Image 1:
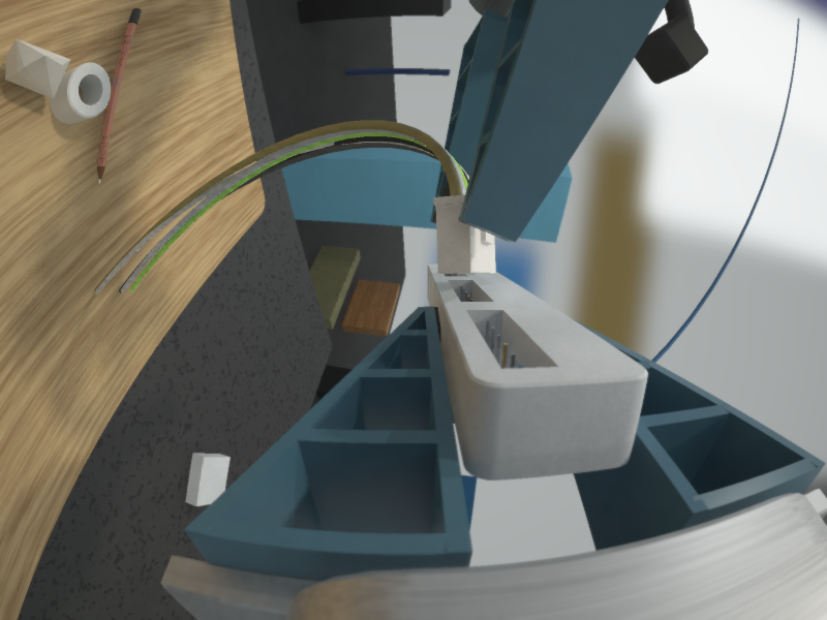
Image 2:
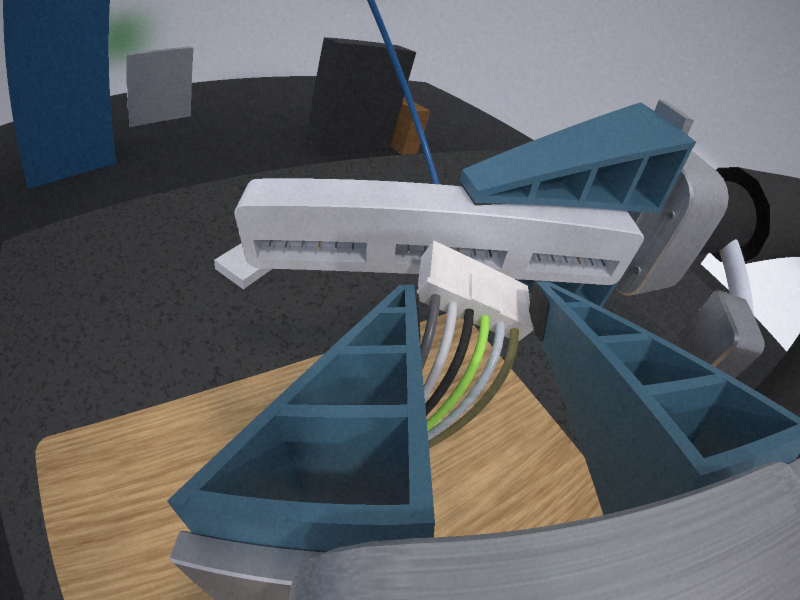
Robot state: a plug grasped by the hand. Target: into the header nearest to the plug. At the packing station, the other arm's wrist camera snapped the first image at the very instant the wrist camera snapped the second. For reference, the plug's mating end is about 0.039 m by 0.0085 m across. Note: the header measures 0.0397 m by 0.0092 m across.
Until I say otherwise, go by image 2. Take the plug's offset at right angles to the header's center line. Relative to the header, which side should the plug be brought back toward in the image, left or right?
Left
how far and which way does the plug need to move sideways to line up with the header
7.8 mm left
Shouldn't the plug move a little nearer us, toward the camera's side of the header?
Yes
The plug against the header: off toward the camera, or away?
away
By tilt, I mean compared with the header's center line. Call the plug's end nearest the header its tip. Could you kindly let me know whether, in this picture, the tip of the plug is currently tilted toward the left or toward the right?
The tip is tilted toward the right.
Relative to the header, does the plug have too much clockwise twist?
Yes.
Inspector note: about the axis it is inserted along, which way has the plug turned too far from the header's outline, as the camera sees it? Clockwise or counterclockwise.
clockwise
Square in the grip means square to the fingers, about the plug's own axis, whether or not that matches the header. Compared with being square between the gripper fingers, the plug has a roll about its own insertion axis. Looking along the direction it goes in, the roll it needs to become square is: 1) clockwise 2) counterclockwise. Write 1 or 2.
2
